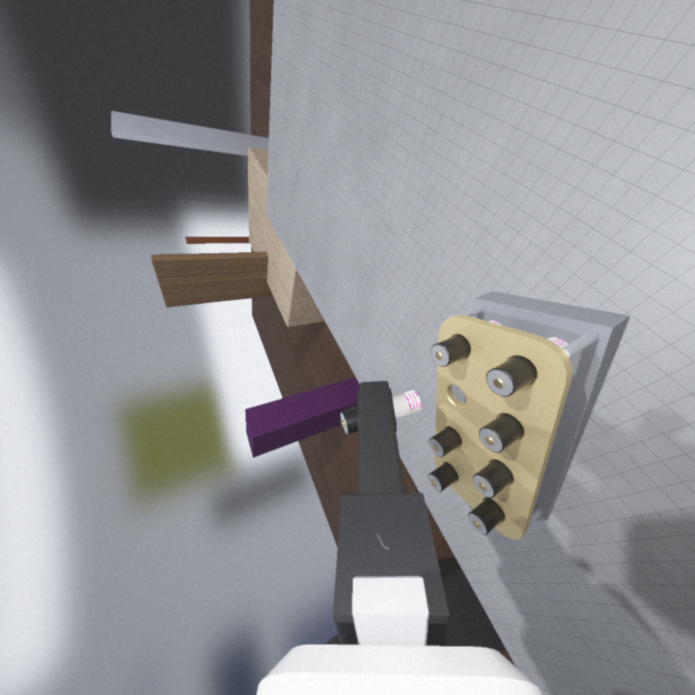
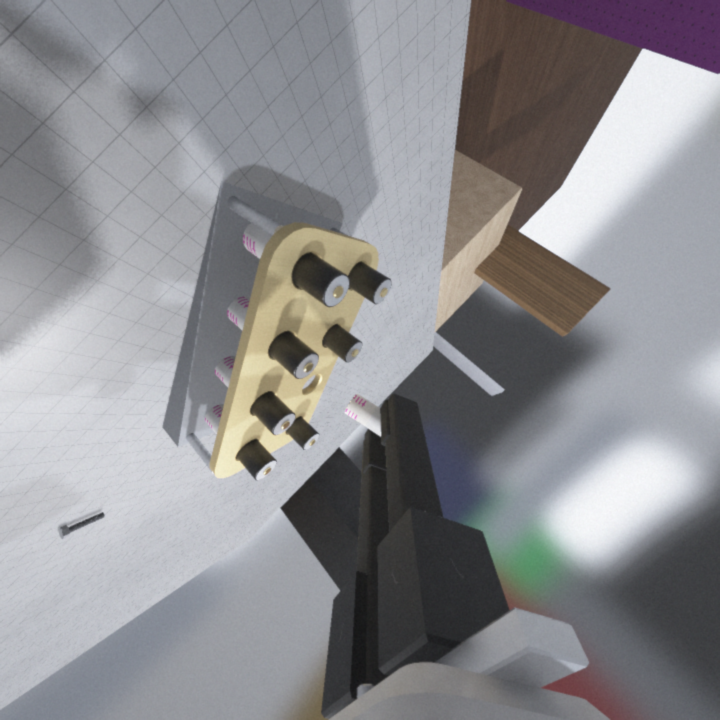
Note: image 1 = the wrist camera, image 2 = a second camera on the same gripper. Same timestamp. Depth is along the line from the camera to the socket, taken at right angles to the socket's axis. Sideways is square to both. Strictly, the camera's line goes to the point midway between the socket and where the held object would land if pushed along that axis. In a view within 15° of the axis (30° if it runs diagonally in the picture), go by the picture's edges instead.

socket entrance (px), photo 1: (455, 395)
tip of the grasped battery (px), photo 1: (415, 400)
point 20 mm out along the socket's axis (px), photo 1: (433, 407)
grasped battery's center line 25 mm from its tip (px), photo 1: (381, 411)
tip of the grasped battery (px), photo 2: (350, 402)
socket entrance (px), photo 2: (312, 384)
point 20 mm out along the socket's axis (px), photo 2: (334, 404)
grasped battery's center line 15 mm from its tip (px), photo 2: (370, 415)
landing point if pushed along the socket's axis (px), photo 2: (324, 380)
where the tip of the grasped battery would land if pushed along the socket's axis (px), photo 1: (441, 387)
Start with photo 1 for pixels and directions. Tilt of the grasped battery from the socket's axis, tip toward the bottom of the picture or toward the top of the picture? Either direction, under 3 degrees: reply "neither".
down
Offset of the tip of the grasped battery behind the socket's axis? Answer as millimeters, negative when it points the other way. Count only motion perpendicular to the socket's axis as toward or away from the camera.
7.7
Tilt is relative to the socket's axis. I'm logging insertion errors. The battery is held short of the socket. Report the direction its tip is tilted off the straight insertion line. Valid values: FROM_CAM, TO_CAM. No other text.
TO_CAM
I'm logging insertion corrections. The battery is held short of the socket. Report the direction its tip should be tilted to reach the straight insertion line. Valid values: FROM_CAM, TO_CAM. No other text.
FROM_CAM
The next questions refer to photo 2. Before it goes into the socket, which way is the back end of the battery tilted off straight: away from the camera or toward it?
The back end is tilted 10° away from the camera.
